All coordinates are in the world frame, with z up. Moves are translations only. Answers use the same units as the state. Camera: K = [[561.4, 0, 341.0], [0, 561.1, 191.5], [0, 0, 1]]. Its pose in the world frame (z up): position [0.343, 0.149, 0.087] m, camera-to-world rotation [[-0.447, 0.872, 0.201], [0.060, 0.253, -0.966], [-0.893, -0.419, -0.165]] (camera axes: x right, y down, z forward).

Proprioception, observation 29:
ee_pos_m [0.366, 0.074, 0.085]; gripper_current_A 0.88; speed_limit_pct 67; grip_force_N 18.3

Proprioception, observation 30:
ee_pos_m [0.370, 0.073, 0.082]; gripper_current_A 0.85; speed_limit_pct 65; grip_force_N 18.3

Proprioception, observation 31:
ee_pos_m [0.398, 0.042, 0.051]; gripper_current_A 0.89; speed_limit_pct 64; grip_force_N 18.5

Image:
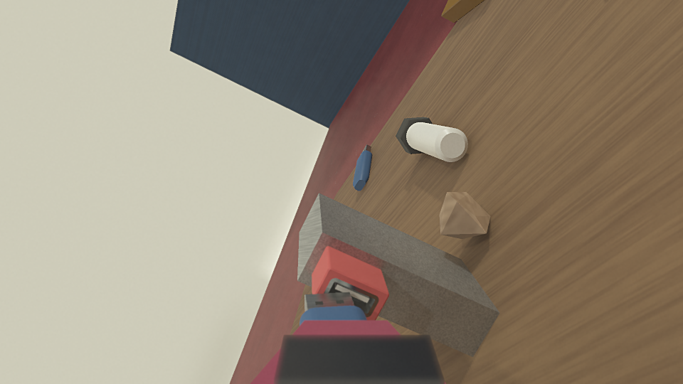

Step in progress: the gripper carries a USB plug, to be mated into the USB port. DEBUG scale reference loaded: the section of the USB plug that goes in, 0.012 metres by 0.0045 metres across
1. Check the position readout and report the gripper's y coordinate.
0.042
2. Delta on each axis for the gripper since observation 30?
[0.028, -0.031, -0.031]
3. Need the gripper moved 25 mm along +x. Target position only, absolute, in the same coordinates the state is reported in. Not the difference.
[0.423, 0.042, 0.051]
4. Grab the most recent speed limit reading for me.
64%
